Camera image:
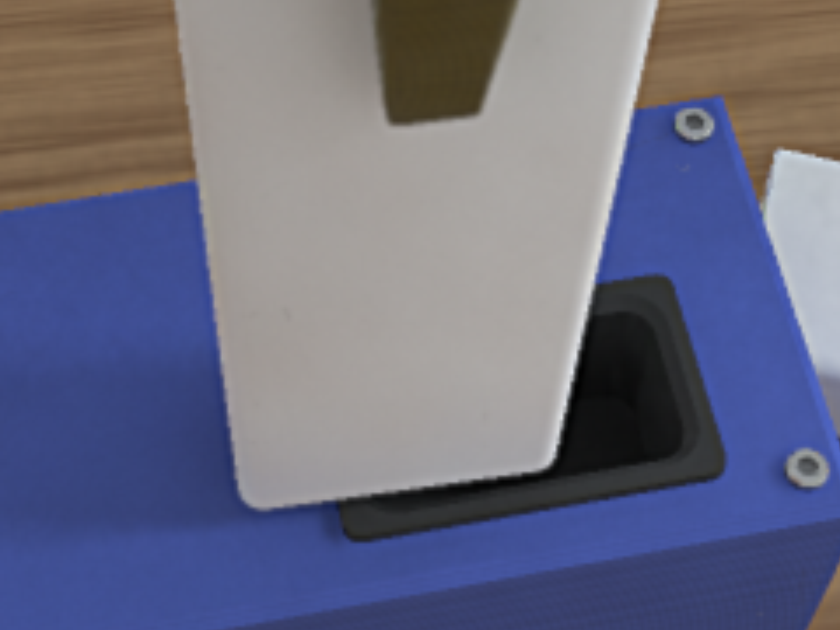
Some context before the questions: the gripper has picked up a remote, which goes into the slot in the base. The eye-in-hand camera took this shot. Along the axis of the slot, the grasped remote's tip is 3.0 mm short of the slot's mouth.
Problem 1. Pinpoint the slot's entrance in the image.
(513, 400)
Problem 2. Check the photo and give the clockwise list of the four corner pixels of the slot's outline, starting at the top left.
(337, 352), (648, 300), (693, 449), (370, 506)
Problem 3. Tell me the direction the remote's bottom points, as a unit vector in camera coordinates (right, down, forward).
[-0.01, 0.43, 0.90]
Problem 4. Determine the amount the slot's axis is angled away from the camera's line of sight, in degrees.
28
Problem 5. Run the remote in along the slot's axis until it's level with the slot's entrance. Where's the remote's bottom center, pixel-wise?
(388, 429)
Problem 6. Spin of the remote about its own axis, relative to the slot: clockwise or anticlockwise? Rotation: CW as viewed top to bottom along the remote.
Clockwise
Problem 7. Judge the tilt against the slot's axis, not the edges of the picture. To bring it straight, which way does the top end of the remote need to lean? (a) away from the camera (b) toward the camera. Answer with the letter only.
a
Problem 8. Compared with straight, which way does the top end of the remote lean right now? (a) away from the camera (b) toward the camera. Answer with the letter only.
b
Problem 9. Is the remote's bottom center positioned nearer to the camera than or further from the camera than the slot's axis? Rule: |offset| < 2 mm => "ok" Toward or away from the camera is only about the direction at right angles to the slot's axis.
Nearer
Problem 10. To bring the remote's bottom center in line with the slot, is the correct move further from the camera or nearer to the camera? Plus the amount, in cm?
0.48 cm further
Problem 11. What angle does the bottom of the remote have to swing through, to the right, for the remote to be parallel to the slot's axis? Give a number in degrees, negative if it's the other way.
1
